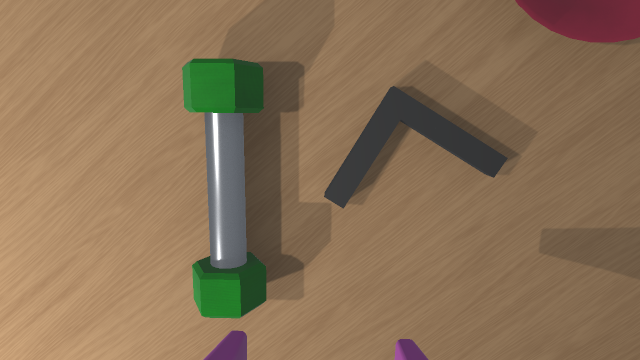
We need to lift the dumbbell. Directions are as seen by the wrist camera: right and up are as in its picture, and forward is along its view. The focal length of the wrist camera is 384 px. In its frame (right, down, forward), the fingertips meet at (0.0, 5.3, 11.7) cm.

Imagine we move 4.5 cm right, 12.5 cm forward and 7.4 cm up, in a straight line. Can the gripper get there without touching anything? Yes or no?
Yes

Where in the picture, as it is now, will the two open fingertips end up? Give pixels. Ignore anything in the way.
(356, 145) and (427, 148)

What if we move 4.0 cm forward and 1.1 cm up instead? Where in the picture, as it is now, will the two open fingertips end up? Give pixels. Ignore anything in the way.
(265, 280) and (375, 286)
